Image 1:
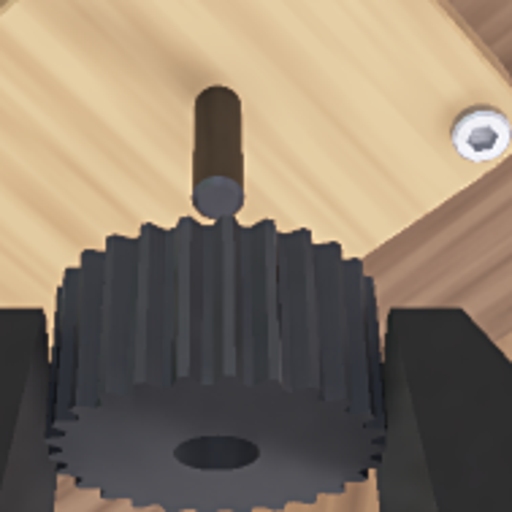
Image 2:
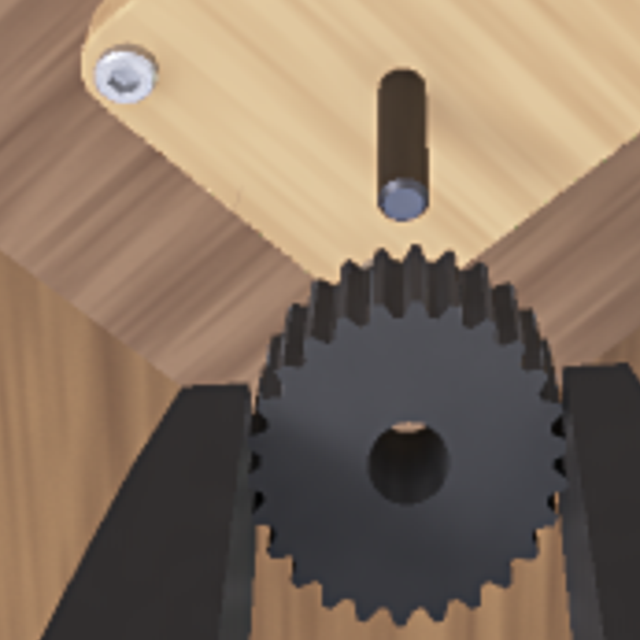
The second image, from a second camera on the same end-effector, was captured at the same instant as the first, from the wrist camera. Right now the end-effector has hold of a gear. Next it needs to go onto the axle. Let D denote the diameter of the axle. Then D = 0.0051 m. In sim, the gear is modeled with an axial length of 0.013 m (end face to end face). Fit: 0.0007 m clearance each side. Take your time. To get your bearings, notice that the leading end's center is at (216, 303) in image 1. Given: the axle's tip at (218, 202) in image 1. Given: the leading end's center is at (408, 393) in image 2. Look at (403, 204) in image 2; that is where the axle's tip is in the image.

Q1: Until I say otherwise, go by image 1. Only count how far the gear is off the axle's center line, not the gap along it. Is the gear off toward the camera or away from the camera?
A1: toward the camera
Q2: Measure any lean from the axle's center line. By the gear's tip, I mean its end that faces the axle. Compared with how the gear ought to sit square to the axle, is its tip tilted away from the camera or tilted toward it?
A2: Toward it
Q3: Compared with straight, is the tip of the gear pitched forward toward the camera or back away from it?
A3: The tip is pitched forward toward the camera.
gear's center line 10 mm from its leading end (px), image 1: (216, 417)
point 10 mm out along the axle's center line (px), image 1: (218, 264)
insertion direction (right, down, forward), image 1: [0.00, -0.55, 0.84]
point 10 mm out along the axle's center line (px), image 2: (404, 277)
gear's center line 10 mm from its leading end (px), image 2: (408, 446)
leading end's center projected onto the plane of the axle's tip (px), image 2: (405, 234)
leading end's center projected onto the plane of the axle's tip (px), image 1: (216, 170)
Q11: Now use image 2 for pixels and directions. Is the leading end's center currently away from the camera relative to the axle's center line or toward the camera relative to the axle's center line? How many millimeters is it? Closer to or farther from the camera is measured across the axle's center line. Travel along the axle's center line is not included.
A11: 3.6 mm away
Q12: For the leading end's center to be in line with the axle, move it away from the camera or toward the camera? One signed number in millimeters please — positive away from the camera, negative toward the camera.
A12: -3.6
